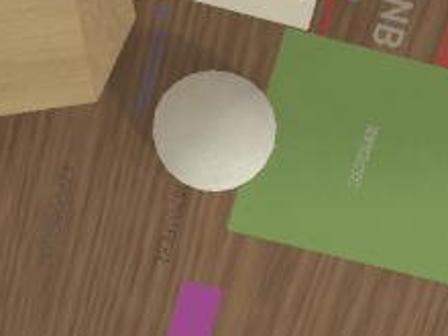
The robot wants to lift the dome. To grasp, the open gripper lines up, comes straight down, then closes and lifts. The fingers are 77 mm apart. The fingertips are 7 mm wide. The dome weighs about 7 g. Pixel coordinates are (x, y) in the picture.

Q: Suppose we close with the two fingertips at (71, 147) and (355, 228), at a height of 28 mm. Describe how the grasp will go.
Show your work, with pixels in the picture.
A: Way in: clear.
Between the pads: nothing. They close 10 mm short of it.
Answer: The fingers miss it, and close on air.
